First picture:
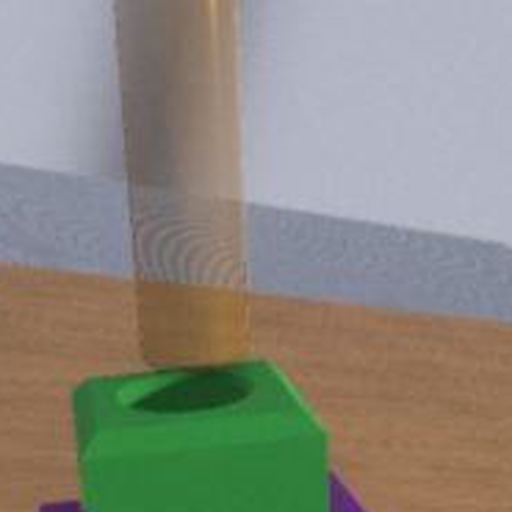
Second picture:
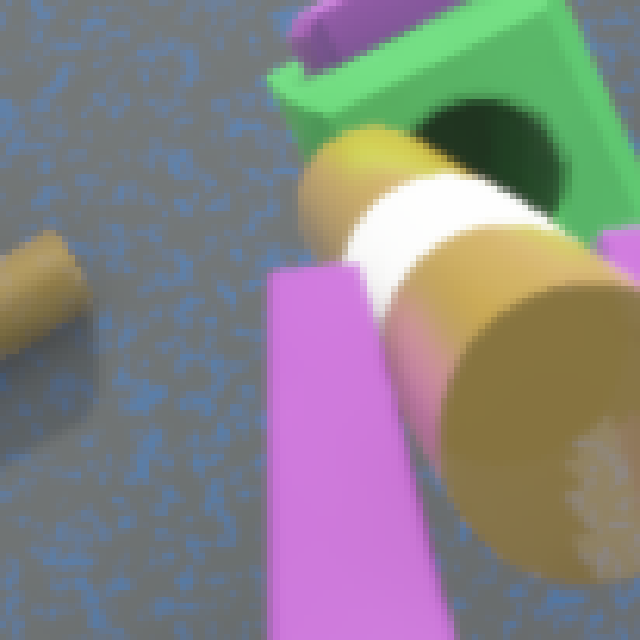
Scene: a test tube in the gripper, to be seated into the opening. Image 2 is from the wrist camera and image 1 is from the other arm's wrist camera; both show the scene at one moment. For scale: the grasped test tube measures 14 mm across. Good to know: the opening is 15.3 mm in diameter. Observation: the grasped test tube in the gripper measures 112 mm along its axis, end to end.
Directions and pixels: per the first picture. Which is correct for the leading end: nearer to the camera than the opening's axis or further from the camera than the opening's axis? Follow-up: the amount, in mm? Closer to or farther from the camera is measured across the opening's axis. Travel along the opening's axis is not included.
further, 10 mm

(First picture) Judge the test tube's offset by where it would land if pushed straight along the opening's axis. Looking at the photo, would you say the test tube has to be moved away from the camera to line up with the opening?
No

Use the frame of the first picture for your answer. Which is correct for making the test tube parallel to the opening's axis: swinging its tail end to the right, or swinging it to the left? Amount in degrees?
0.0°

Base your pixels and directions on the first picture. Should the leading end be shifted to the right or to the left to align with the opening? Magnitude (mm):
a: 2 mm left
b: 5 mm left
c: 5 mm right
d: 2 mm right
a

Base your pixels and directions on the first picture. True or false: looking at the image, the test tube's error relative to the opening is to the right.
True

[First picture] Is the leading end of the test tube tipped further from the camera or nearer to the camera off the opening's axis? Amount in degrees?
0.0°
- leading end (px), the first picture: (195, 357)
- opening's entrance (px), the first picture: (185, 390)
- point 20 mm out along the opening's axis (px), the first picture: (174, 221)
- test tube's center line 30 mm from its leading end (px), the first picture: (181, 109)
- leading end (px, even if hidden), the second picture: (373, 205)
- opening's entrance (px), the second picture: (480, 184)
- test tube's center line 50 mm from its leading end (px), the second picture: (436, 271)
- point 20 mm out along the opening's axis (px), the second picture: (512, 204)
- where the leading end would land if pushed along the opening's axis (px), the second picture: (372, 204)
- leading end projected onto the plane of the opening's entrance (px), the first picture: (196, 366)

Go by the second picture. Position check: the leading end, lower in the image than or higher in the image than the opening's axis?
lower

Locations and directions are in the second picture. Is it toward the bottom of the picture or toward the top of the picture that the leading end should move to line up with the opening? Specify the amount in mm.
up, 2 mm
